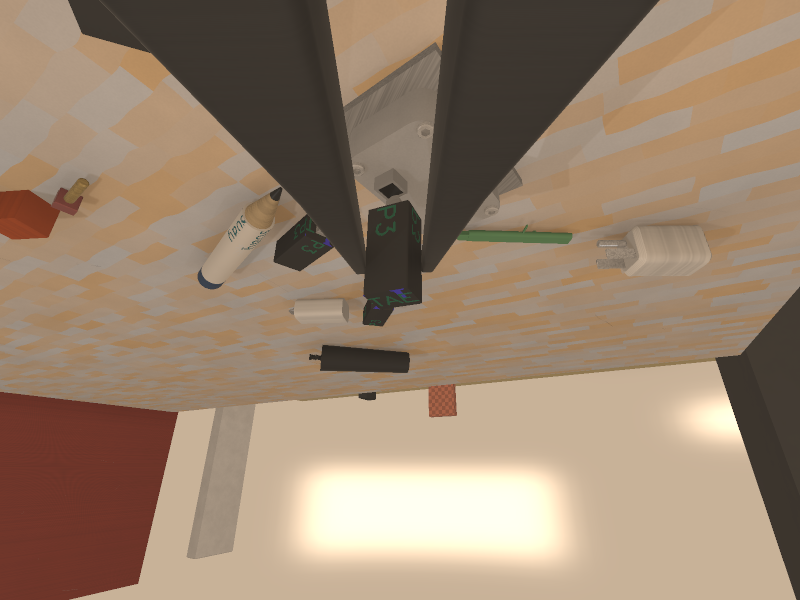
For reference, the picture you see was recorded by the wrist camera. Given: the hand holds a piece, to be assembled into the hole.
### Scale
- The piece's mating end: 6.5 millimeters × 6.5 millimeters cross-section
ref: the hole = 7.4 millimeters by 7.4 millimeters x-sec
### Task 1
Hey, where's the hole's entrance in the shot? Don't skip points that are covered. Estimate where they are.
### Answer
[390, 191]

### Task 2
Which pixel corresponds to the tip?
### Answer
[395, 197]

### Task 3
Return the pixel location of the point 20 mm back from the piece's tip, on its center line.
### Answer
[394, 235]

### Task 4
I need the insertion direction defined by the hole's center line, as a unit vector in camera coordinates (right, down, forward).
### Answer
[0.01, -0.92, 0.40]

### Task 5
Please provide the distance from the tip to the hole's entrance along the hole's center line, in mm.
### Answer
1

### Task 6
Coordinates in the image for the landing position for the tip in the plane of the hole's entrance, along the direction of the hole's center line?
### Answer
[395, 196]

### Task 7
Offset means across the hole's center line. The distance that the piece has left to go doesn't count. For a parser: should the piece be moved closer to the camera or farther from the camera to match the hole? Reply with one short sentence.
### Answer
It should be moved closer to the camera.

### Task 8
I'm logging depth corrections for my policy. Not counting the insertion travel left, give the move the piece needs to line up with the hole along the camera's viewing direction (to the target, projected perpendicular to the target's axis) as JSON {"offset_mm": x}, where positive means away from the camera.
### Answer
{"offset_mm": -3}

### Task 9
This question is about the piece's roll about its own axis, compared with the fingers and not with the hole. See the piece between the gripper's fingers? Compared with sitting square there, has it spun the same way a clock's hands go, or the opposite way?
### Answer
It has spun the opposite way to a clock's hands, by 23.4°.

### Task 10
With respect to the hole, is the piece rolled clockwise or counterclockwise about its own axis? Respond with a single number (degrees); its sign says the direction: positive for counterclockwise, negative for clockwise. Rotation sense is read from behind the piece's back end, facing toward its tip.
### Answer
-12.9
